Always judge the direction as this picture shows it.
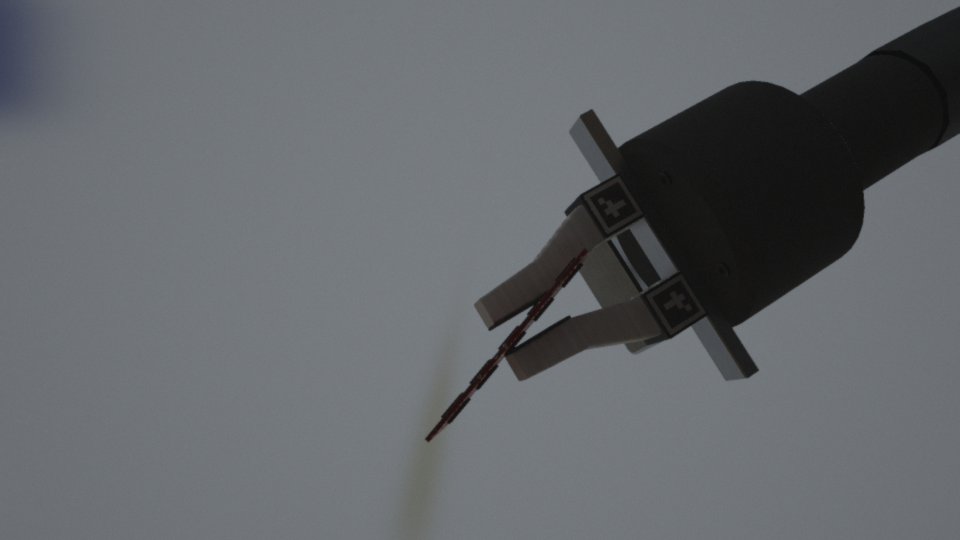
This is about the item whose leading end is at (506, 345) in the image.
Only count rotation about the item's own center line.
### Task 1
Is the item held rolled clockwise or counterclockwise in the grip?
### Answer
counterclockwise
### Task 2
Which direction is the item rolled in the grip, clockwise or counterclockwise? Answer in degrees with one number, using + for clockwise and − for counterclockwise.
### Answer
-19
